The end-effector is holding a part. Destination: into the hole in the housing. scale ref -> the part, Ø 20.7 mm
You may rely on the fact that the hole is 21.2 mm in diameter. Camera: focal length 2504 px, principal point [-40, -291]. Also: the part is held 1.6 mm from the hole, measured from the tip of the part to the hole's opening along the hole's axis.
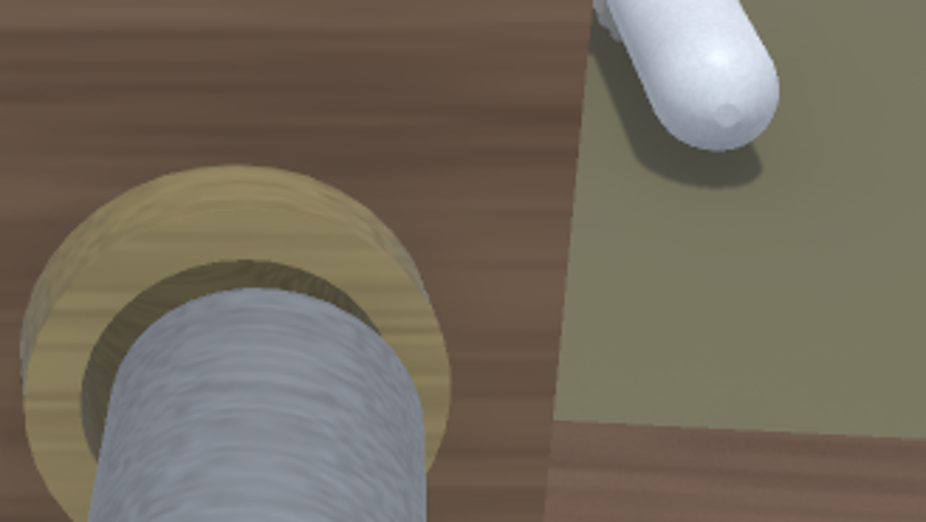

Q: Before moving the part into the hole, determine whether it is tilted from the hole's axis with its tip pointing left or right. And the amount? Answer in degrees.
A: right, 10°
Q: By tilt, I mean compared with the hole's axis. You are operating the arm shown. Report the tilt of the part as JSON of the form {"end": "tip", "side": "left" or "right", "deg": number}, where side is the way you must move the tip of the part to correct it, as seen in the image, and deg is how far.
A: {"end": "tip", "side": "left", "deg": 10}
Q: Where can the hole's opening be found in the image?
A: [237, 399]
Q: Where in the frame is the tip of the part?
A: [266, 409]
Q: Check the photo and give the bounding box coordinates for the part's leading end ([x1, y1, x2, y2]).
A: [142, 299, 393, 517]
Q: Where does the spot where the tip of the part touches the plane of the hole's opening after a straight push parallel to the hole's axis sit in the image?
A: [263, 396]
